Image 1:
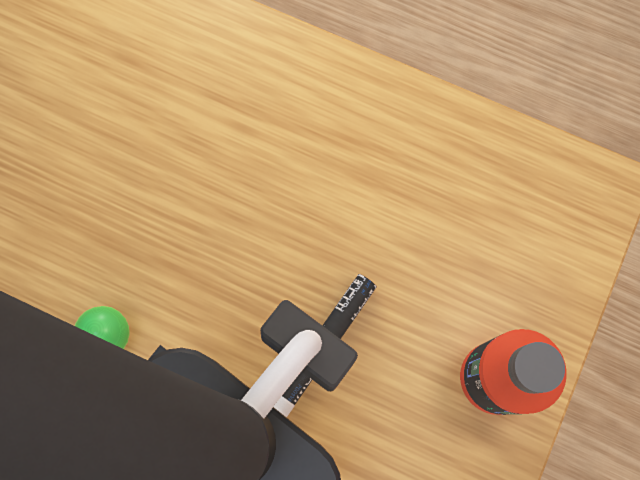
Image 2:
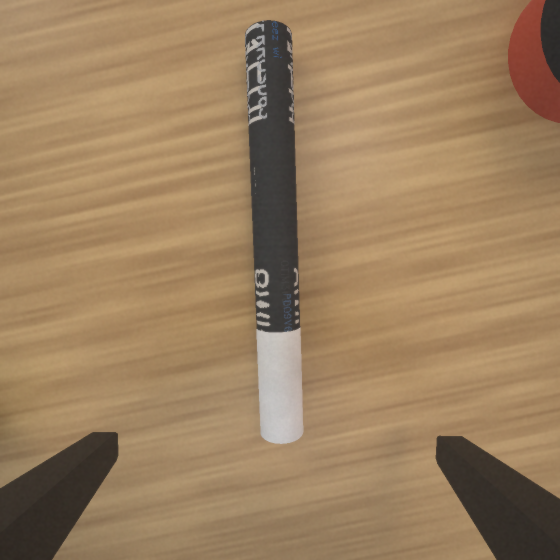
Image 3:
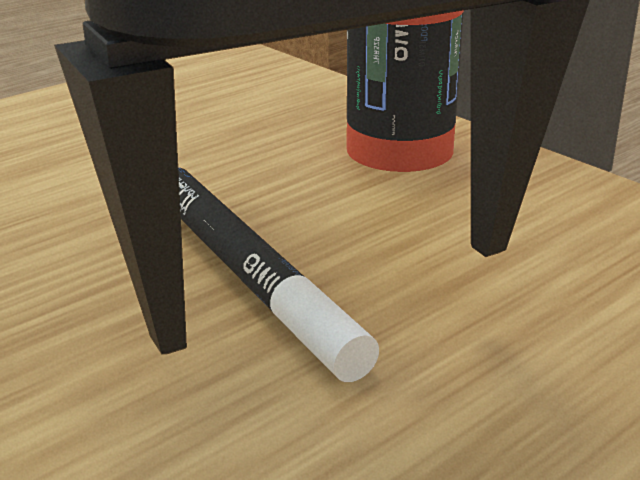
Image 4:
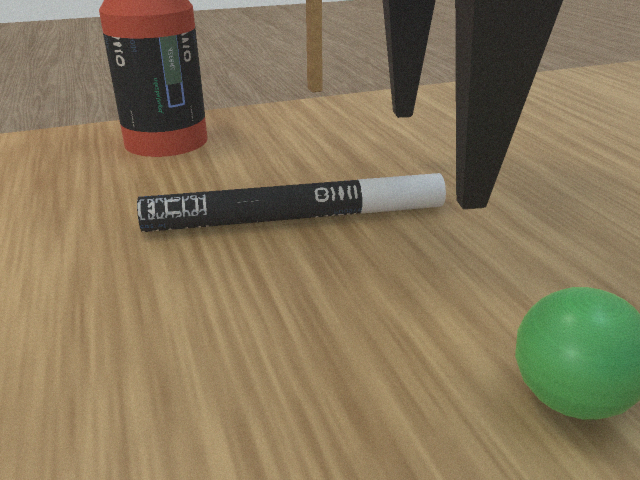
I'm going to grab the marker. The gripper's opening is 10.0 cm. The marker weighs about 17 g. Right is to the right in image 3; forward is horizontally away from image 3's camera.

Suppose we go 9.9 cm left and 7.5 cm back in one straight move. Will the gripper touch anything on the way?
Yes
